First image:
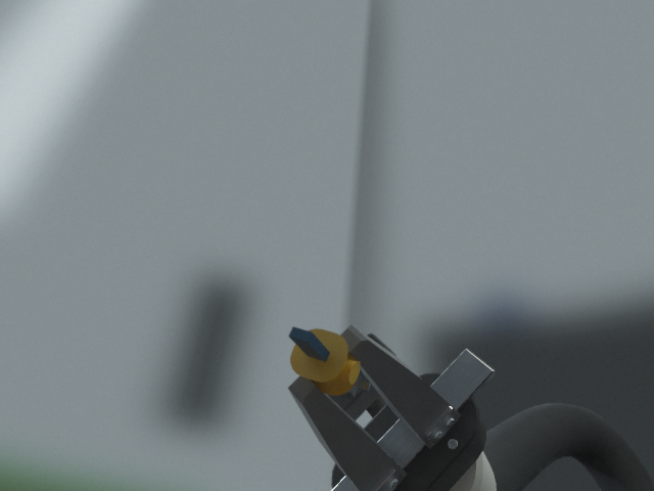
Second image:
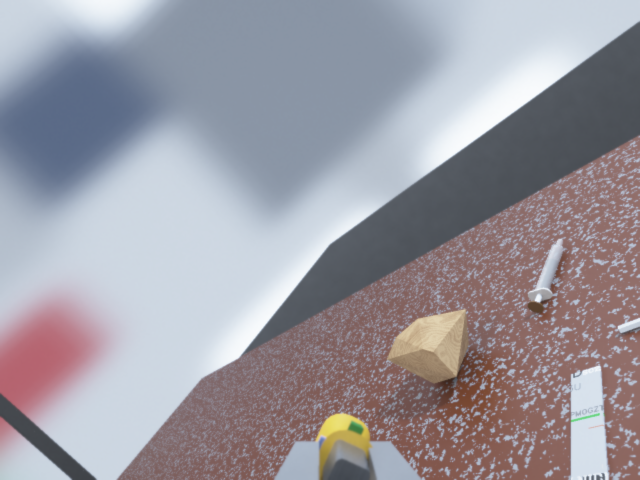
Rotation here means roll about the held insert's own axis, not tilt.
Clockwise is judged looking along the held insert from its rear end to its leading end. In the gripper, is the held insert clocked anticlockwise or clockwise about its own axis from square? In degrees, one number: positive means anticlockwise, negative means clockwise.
-25

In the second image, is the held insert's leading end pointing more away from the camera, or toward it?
away
